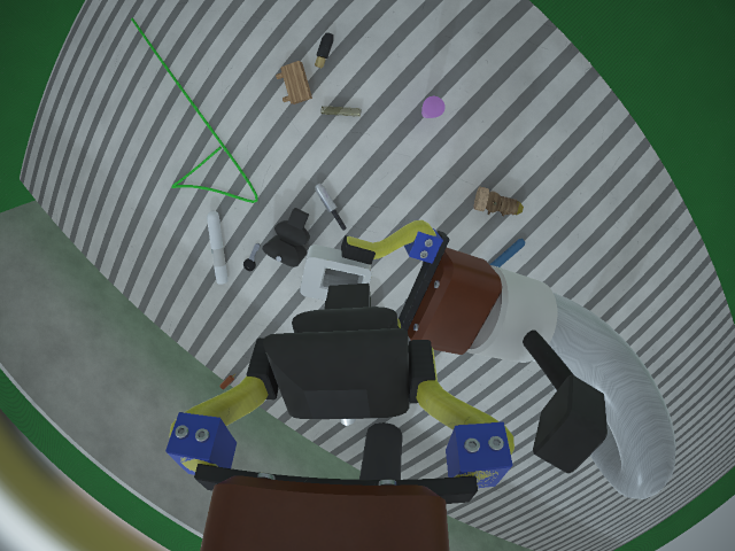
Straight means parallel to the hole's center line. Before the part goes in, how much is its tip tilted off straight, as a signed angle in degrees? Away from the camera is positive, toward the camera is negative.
-5°
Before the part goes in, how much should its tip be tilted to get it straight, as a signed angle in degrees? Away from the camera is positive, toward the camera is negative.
+5°
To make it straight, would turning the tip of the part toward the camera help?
No
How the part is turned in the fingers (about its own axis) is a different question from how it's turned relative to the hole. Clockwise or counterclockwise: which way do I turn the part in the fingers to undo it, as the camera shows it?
clockwise
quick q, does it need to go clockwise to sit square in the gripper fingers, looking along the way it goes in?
yes
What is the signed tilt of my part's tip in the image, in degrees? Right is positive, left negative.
4°
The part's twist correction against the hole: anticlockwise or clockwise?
The twist correction is clockwise.
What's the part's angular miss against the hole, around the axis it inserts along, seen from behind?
20 degrees counterclockwise
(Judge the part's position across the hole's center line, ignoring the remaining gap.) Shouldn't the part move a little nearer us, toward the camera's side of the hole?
No
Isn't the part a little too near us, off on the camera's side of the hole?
Yes
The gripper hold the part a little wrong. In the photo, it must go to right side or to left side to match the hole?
Left side
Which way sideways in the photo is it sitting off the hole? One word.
right
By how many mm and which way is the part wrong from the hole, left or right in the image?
4.2 mm right
